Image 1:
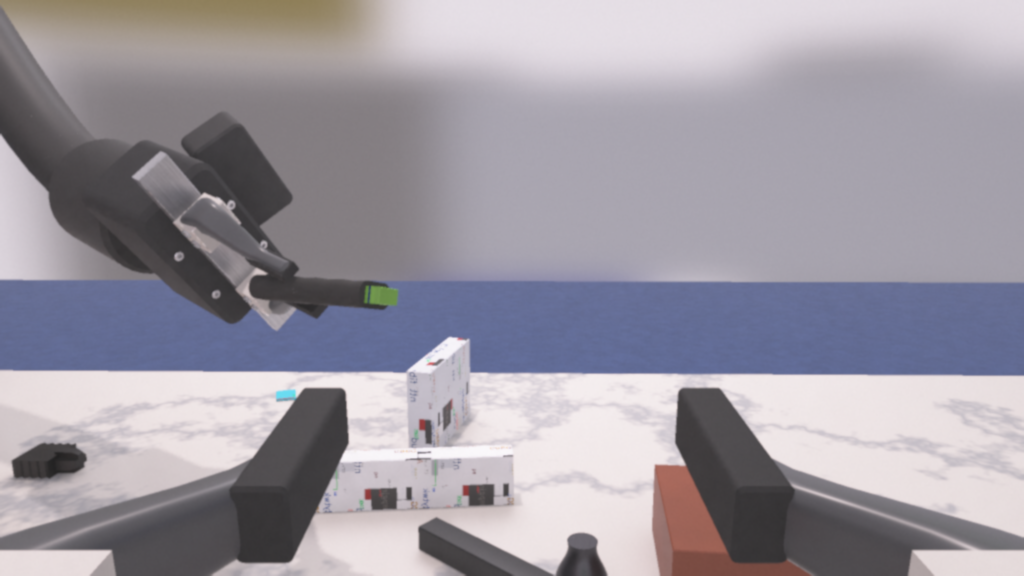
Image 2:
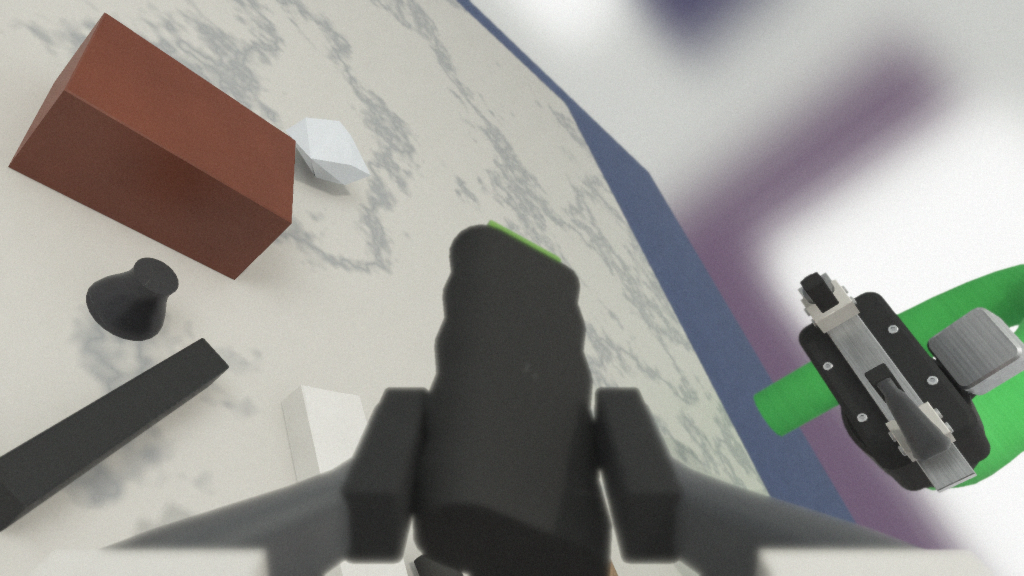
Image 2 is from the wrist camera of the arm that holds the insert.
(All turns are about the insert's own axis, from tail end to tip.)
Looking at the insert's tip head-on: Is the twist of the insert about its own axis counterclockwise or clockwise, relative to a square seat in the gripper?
counterclockwise
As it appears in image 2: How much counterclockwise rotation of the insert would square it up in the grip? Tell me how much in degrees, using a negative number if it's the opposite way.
32
